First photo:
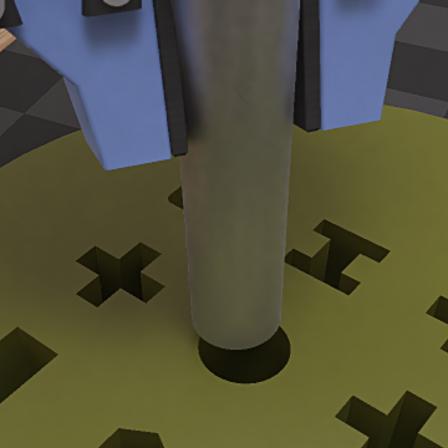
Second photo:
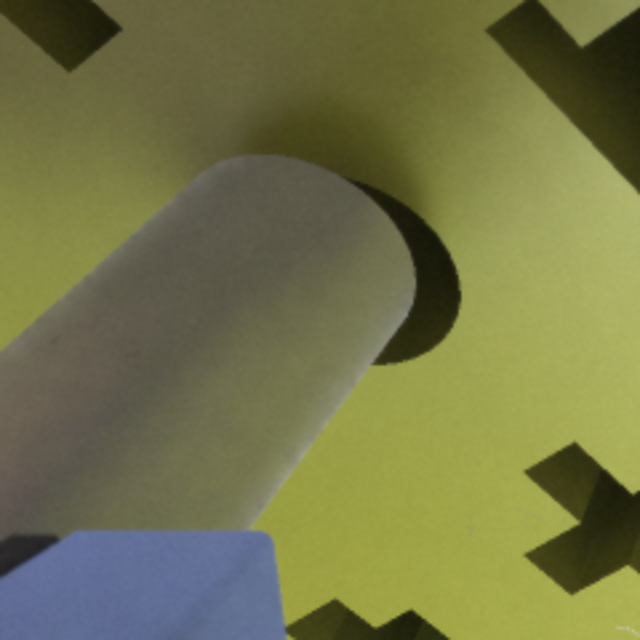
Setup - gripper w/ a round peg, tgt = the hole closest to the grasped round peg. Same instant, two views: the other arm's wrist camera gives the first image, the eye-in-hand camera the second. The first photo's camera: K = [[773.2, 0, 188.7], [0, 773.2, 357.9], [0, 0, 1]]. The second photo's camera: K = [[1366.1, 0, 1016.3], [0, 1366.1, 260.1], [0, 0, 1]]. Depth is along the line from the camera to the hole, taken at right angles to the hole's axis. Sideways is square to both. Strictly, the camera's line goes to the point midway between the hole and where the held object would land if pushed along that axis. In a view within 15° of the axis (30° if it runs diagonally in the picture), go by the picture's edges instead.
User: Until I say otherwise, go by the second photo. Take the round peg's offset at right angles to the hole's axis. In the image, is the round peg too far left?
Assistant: Yes
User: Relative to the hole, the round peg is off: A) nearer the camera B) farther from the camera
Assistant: A
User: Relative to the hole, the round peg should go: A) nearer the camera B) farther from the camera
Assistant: B
